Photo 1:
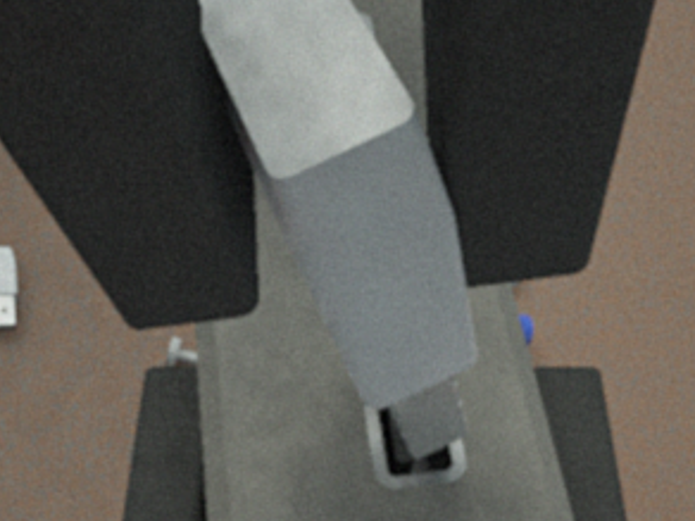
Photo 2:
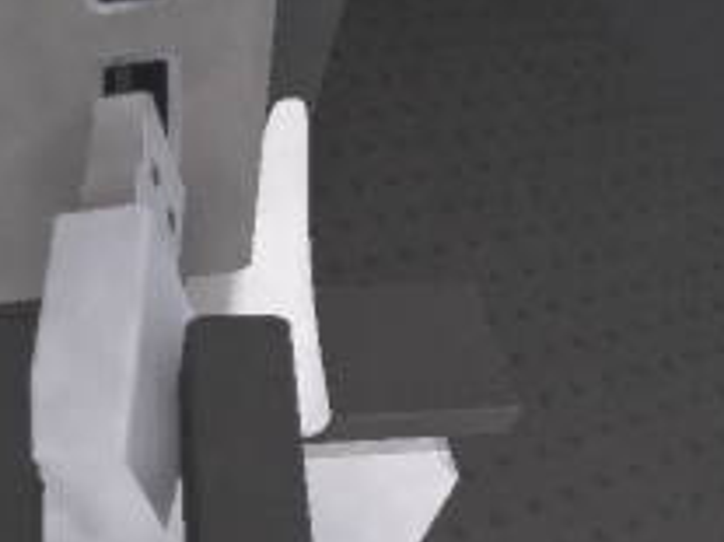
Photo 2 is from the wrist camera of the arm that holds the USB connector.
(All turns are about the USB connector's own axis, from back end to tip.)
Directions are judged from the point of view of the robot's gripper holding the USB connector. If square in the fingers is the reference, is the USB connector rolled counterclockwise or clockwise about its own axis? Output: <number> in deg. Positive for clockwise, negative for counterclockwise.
-17

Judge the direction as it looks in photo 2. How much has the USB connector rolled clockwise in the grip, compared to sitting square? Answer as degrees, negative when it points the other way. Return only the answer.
-17

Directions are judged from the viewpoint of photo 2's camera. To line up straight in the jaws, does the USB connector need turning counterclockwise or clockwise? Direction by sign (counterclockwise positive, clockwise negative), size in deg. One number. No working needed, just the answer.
-17
